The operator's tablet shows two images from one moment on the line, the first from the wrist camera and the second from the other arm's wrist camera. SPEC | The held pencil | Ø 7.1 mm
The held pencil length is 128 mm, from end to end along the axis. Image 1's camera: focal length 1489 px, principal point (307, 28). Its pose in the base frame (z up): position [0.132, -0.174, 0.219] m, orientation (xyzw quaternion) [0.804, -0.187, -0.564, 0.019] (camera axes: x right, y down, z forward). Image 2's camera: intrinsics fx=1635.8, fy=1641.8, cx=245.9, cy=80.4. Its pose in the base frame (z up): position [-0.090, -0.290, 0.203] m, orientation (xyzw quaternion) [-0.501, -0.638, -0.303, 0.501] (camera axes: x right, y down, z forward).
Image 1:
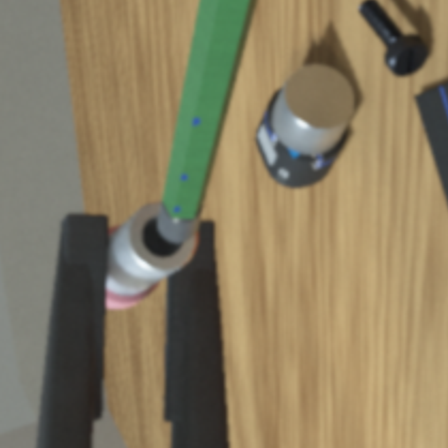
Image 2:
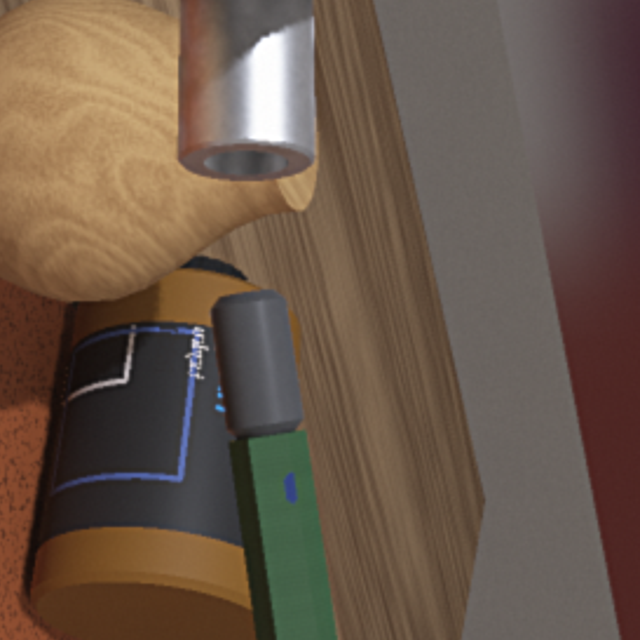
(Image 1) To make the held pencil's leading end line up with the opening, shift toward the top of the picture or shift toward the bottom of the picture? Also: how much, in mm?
0.0 mm
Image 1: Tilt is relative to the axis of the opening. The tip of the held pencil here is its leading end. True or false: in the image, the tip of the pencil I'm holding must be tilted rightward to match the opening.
False
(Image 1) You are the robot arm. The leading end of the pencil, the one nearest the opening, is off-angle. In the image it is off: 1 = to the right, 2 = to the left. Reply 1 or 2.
1
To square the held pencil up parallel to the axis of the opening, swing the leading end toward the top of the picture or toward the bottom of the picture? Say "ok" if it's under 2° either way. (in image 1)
up
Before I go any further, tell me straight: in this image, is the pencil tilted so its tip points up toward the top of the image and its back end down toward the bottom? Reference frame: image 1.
No
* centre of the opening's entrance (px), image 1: (162, 235)
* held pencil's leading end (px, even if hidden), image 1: (177, 224)
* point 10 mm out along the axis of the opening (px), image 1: (174, 227)
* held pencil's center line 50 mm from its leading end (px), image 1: (202, 115)
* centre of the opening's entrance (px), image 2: (246, 163)
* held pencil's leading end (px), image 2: (246, 293)
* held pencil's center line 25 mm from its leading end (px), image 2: (287, 574)
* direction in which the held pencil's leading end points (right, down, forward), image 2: [-0.15, -0.97, 0.19]
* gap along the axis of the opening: 12.4 mm
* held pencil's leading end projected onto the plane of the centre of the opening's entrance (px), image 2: (246, 163)
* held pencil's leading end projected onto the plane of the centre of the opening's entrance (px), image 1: (163, 235)
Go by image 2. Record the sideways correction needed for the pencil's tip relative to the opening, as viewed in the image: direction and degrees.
Right, 8°
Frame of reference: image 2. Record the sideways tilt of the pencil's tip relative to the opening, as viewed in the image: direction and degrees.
Left, 8°
